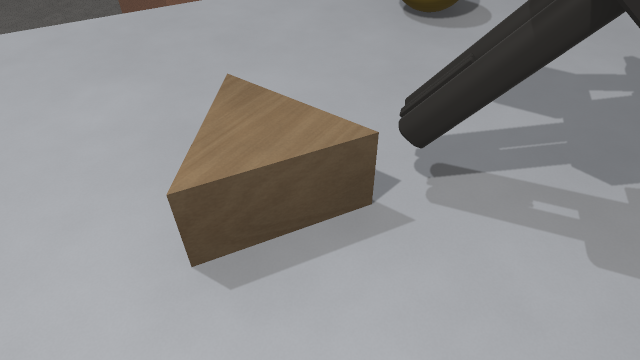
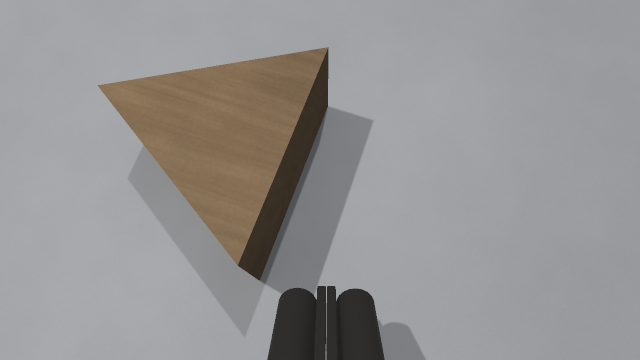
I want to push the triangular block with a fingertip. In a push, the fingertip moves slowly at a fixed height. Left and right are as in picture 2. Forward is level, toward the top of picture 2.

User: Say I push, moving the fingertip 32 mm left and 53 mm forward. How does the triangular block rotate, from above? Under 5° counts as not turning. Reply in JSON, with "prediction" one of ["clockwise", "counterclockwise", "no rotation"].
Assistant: {"prediction": "clockwise"}

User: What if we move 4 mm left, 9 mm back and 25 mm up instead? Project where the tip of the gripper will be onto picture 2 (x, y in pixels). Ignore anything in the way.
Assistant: (307, 344)

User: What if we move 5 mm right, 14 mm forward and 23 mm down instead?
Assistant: (340, 267)

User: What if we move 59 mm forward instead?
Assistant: (325, 120)

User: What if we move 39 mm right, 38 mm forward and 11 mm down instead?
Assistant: (442, 190)

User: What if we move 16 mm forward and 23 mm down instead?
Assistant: (326, 262)

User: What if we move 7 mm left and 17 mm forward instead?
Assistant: (303, 246)

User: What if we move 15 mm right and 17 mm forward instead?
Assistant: (378, 247)
